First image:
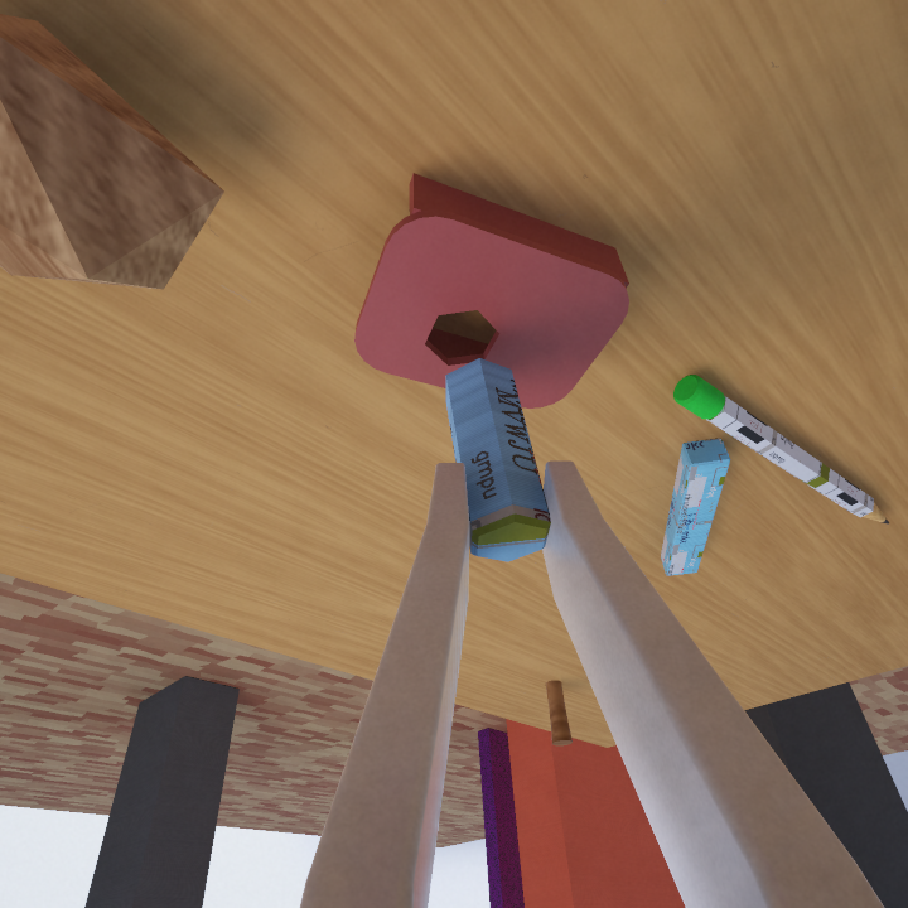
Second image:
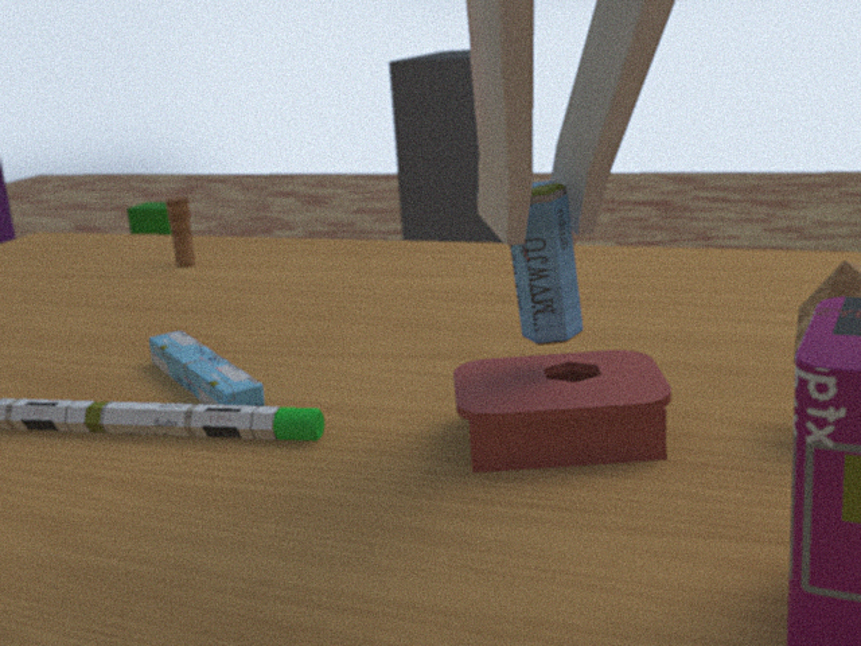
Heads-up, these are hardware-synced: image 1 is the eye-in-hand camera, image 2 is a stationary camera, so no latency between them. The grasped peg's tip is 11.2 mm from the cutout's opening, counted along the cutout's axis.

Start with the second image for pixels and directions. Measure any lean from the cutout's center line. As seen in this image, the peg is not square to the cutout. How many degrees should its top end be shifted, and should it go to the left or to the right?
5 degrees, to the right

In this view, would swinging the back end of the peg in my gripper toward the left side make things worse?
Yes

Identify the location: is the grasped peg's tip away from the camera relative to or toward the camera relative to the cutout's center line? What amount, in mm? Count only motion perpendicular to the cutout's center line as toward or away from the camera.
away, 3 mm

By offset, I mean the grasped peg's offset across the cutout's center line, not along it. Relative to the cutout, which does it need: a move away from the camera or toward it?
toward

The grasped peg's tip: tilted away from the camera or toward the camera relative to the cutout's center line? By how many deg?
away, 1°

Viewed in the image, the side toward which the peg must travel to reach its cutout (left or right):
Right

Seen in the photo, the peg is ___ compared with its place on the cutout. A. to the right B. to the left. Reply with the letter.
B

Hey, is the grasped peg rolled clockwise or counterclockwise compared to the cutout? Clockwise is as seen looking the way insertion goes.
counterclockwise
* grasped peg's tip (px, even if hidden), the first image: (477, 382)
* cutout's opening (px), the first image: (462, 339)
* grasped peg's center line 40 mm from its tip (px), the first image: (503, 507)
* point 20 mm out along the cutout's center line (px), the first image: (466, 391)
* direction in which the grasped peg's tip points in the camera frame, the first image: [-0.13, -0.78, 0.61]
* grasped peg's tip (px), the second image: (553, 336)
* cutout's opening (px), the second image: (572, 371)
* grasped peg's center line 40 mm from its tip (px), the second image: (537, 216)
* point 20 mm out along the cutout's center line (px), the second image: (570, 312)
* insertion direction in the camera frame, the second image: [0.07, 0.95, 0.29]
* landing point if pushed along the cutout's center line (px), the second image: (554, 368)
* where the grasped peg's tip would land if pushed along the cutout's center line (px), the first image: (474, 354)
